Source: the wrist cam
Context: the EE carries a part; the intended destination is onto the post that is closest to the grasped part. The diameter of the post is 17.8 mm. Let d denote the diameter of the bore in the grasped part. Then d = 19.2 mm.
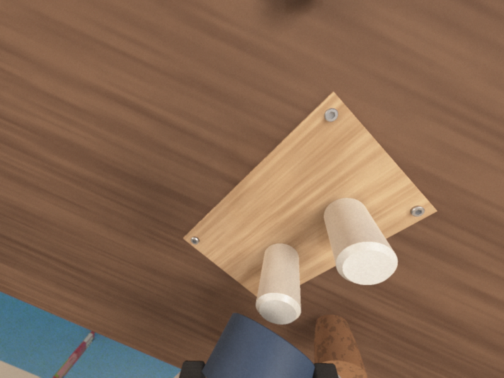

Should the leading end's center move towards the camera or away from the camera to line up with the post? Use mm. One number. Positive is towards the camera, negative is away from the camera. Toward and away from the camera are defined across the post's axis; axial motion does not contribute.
+4.0
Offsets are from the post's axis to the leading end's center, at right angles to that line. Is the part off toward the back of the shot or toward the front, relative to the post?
Toward the back
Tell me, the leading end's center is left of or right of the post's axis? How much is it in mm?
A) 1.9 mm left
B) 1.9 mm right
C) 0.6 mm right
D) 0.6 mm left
A
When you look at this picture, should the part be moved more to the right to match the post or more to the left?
right
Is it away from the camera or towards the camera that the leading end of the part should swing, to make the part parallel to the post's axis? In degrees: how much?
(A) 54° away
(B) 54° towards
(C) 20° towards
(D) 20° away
D
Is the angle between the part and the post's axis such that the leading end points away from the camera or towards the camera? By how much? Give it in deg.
towards, 20°
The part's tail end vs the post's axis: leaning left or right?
left
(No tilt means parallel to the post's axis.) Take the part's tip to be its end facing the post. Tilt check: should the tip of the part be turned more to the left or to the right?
left
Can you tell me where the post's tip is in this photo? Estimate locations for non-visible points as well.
(277, 312)
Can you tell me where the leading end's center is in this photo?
(270, 338)
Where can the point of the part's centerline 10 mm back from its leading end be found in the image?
(257, 371)
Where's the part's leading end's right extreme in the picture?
(314, 367)
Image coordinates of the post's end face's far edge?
(276, 323)
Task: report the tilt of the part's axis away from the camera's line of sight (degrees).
83°
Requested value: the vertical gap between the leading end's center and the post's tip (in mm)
7.5 mm
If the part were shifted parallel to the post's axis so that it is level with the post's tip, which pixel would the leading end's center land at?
(272, 318)
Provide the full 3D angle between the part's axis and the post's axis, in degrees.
27°
